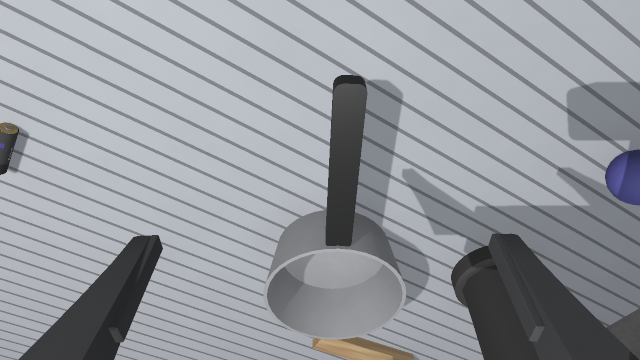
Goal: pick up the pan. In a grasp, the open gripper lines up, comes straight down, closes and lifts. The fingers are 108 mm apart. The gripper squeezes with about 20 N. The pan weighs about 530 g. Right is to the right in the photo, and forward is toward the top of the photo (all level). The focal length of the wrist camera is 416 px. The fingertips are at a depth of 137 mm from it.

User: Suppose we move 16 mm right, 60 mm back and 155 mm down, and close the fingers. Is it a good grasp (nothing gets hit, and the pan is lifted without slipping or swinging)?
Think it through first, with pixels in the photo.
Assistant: Open fingertips: [270, 146] and [421, 145]
Their height above the table: 53 mm
Way in: clear.
The fingers overlap it by 3 mm from their tips.
Width at the pads: 21 mm
Once gripped, the pads press on it head-on.
Weight: about 530 g
Center of mass: [334, 261], 153 mm horizontally from the middle of where it's gripped
That's more twist than the pads can resist.
Answer: No.

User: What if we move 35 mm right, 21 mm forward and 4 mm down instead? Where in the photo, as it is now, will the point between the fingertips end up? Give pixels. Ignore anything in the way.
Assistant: [439, 183]

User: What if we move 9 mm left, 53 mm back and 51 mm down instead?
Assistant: [305, 243]
